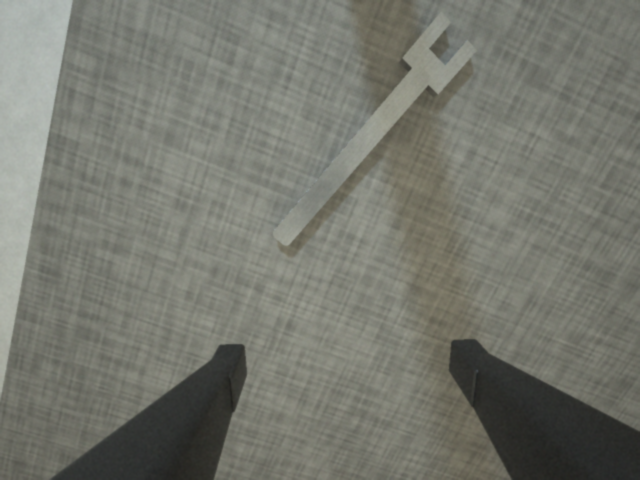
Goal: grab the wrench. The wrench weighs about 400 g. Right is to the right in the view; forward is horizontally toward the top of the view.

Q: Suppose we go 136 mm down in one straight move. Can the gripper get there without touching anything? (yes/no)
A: yes
